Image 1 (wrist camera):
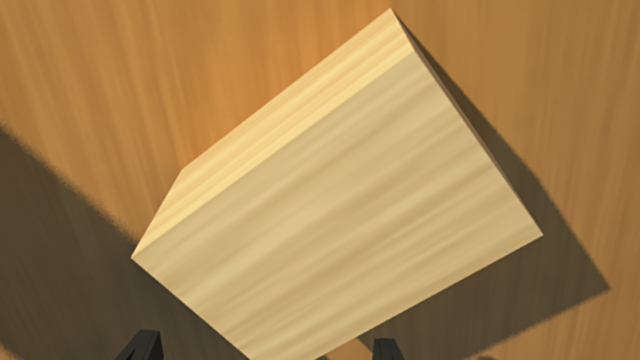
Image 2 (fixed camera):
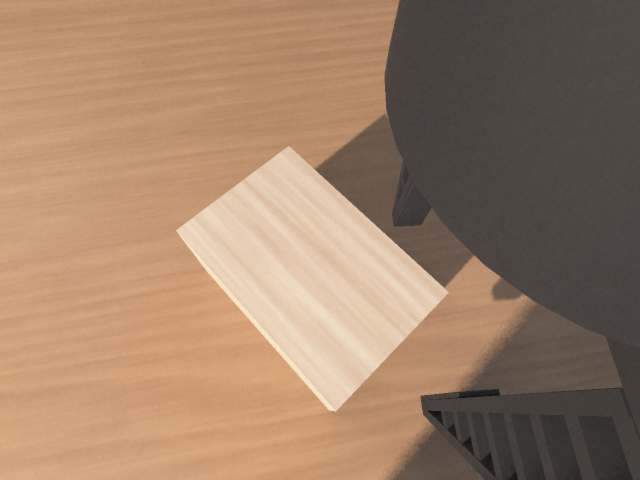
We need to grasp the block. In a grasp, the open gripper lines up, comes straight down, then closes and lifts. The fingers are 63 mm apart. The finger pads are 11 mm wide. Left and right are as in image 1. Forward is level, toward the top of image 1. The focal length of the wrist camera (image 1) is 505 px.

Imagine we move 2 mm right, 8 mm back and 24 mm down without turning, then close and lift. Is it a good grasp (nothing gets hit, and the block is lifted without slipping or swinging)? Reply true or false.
false
